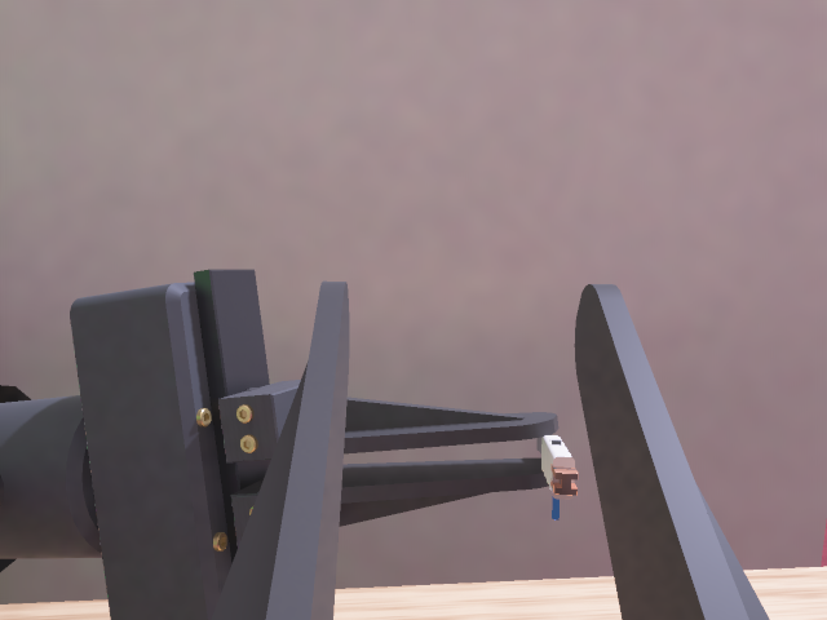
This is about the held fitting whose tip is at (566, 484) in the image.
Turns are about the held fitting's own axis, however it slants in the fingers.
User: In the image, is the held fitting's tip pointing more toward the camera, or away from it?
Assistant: toward

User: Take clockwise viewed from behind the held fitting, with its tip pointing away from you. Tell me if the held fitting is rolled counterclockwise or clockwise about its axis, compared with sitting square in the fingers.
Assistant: counterclockwise
